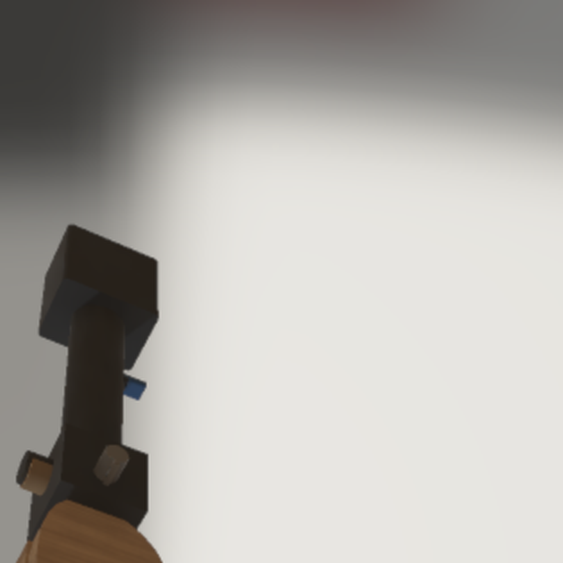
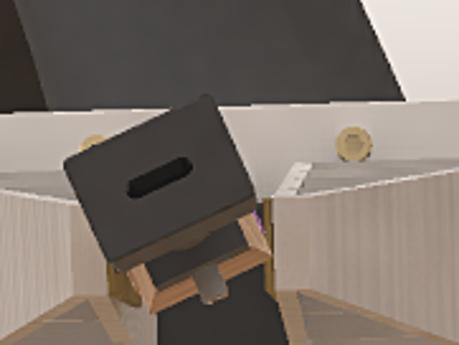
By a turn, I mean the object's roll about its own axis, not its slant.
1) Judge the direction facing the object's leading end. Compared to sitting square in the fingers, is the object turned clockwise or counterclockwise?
Counterclockwise
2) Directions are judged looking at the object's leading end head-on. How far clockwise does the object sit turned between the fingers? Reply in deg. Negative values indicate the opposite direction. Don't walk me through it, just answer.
-23.2
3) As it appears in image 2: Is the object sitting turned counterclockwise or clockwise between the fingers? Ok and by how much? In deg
Counterclockwise, 23.2°
